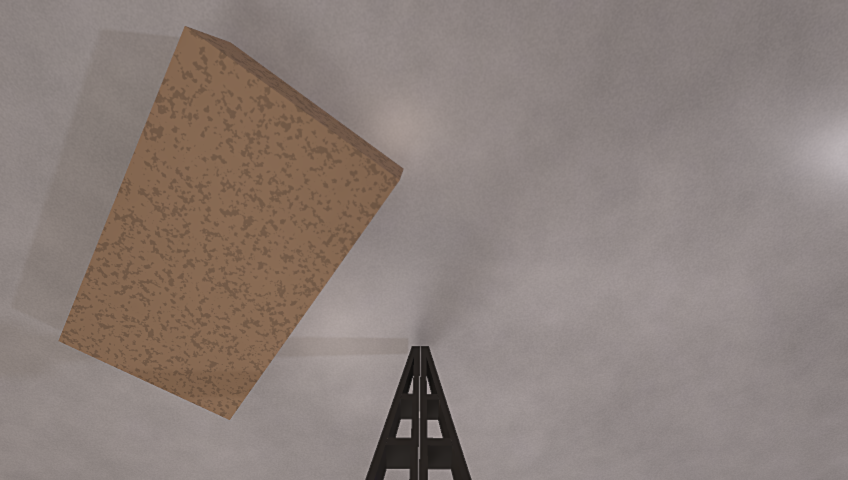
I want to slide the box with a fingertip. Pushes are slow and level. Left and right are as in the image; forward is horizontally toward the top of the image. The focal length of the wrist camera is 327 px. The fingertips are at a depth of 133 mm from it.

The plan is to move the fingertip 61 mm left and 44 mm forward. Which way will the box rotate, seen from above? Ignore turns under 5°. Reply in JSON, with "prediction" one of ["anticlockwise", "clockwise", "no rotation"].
{"prediction": "no rotation"}

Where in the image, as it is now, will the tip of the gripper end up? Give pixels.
(248, 255)

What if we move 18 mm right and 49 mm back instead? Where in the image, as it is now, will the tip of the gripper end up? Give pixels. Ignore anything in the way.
(459, 438)

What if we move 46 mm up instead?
(418, 466)
